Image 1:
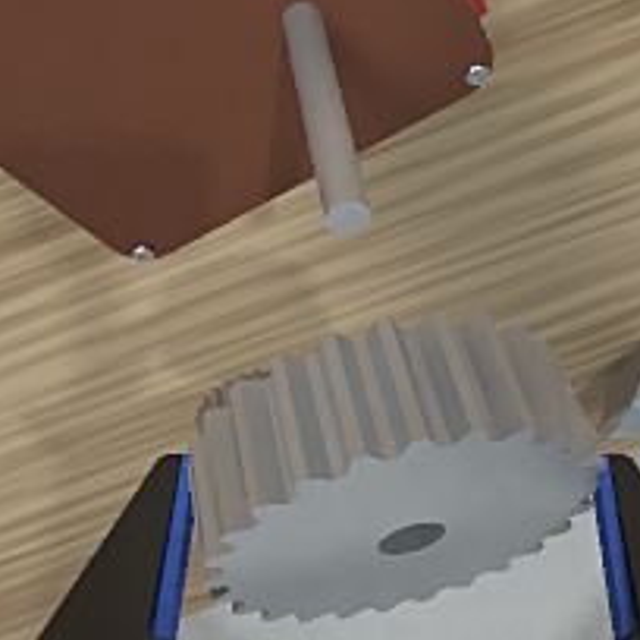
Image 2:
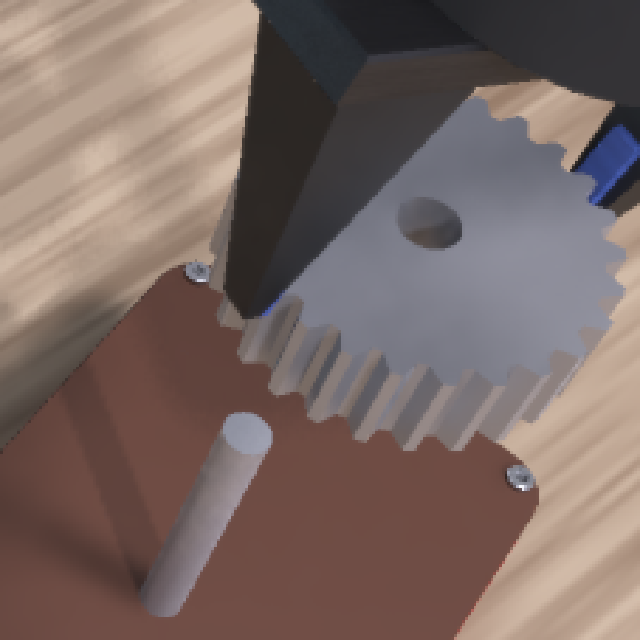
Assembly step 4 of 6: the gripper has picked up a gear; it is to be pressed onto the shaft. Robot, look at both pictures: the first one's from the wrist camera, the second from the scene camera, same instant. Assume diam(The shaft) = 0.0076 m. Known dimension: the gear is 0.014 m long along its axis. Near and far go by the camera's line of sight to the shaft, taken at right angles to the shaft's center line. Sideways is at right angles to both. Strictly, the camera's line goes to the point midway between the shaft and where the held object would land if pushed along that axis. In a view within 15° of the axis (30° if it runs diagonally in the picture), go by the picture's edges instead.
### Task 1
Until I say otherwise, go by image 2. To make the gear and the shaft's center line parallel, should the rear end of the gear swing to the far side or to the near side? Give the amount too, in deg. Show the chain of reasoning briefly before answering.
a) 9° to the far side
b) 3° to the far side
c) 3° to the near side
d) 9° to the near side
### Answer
Leading end at [391, 293]
10 mm back along its center line: [417, 245]
If it were straight, that would be at [420, 244]
The difference has a component of 2.7 px to the near side
At about 5.77 px/mm, that's 2.7 / 5.77 = 0.5 mm
Its rear end leans asin(0.5 / 10) = 3° that way, so its leading end points to the far side
=> b
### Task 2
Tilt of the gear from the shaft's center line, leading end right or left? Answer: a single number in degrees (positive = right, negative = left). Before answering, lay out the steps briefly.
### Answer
Leading end at [391, 293]
10 mm back along its center line: [417, 245]
If it were straight, that would be at [420, 244]
The difference has a component of 1.9 px left
At about 8.38 px/mm, that's 1.9 / 8.38 = 0.2 mm
Its rear end leans asin(0.2 / 10) = 1° that way, so its leading end points right
=> 1
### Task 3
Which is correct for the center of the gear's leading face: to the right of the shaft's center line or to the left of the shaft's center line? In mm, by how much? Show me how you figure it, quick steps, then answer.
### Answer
Leading end at [391, 293], shaft at [247, 433]
Gap along the axis ≈ 42.2 mm
Pushed straight on, it lands at [291, 466]
Its miss has a component of 54.3 px right
Scale that way ≈ 6.91 px/mm
Offset = 54.3 / 6.91 = 7.9 mm
=> Right, 7.9 mm
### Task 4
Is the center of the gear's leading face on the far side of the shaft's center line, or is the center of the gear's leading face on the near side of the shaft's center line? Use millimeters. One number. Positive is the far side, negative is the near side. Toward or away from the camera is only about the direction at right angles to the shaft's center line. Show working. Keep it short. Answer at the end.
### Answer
Image 2: leading end at [391, 293], shaft at [247, 433]
Image 1: leading end at [380, 430], shaft at [348, 218]
Let g be the gap along the axis, d the offset away from image 2's camera, and s the offset to the right in image 2
s ≈ 7.9 mm
In image 2 it looks 24.4 mm out along the axis: 0.61 g + 0.79 d - 0.02 s = 24.4
In image 1 it looks -2.1 mm across the axis (right is positive): -0.89 d - 0.46 s = -2.1
Solving: g = 42.5 mm, d = -1.7 mm
=> -1.7
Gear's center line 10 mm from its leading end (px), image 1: [401, 503]
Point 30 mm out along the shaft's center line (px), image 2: [310, 313]
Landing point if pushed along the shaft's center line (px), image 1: [327, 188]
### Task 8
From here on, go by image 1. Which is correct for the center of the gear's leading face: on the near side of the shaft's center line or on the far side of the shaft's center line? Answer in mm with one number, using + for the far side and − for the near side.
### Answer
-7.7
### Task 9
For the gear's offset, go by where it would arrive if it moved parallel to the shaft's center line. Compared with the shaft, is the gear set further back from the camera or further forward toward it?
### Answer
Further forward
